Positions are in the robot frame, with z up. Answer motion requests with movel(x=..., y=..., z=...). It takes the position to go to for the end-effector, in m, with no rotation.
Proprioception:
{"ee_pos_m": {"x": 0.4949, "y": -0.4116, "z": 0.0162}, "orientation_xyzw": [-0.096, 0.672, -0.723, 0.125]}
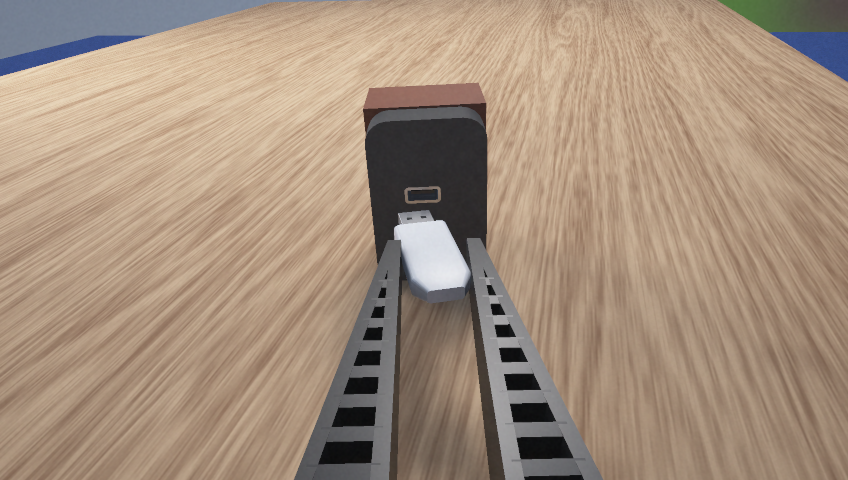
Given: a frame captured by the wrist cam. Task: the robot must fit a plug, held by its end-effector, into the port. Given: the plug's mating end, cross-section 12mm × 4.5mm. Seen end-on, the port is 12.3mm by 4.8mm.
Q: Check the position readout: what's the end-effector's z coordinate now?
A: 0.0162
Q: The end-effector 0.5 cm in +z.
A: movel(x=0.4949, y=-0.4116, z=0.0212)
